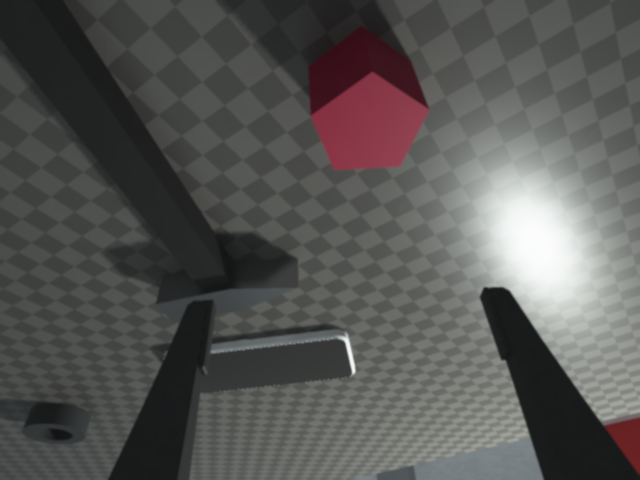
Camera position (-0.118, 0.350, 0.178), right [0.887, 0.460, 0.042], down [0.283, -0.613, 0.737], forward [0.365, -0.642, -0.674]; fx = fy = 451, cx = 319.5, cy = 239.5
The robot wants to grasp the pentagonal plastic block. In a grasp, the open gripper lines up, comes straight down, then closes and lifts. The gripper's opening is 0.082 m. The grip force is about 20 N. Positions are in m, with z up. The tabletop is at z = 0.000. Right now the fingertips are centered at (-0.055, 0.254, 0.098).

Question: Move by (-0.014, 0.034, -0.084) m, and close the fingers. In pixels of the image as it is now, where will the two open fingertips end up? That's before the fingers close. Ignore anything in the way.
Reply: (234, 58) and (453, 50)

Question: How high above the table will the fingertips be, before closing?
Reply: 0.013 m

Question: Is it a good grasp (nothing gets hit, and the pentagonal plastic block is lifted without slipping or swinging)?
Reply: No

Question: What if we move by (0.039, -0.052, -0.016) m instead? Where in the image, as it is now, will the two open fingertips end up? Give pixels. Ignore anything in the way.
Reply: (269, 356) and (456, 347)

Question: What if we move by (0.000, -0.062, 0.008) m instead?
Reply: (162, 405) and (376, 395)

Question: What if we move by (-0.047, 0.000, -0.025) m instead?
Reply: (75, 199) and (342, 188)

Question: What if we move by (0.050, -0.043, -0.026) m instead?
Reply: (301, 330) and (483, 322)
